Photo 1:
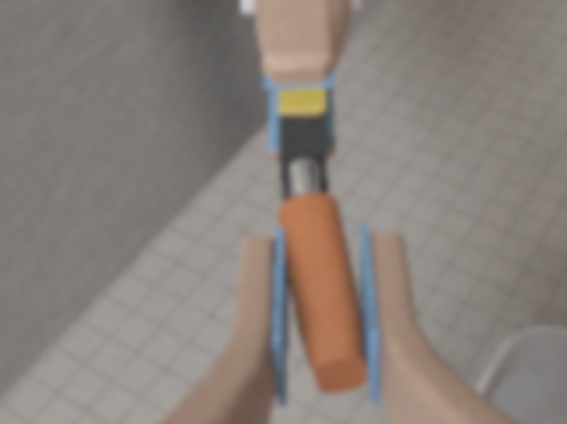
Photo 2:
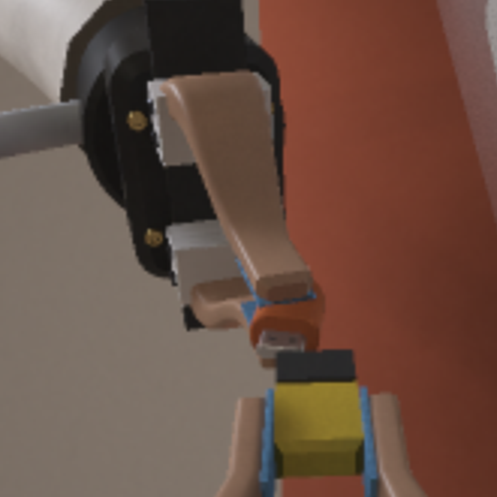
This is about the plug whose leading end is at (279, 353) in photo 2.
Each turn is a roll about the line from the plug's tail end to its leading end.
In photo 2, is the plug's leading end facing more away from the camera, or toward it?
Toward
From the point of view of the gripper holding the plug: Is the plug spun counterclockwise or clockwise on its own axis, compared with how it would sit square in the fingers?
Counterclockwise
